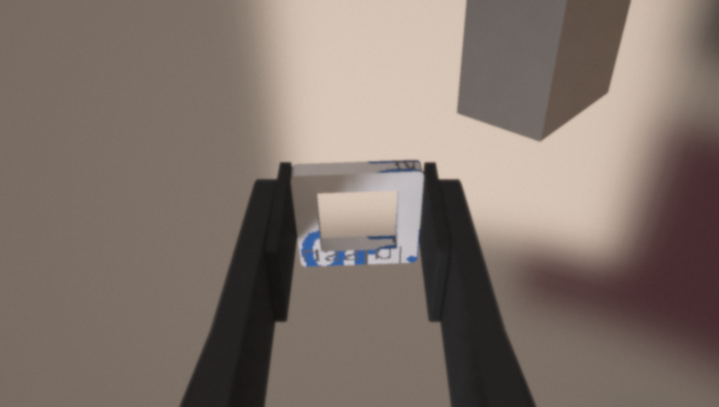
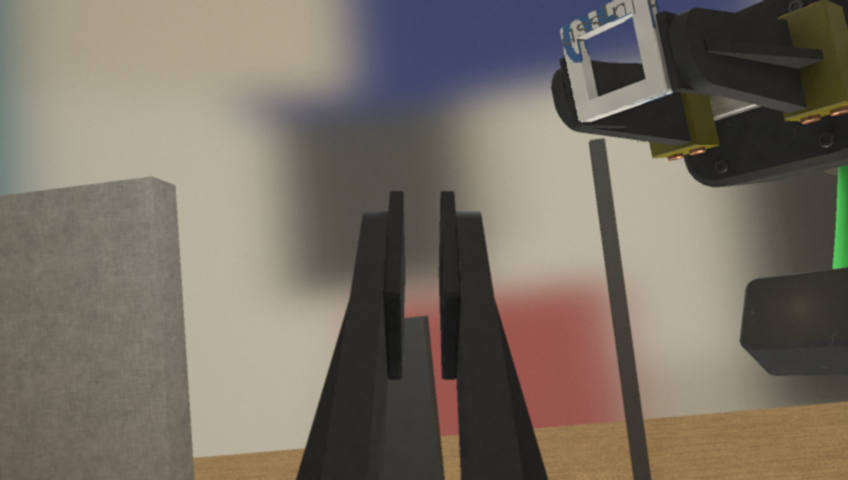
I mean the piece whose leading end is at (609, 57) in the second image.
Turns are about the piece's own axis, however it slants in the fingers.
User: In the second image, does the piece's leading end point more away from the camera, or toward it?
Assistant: toward

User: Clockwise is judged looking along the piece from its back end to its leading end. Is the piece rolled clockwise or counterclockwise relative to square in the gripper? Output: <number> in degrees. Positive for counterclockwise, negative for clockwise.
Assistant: 1.0
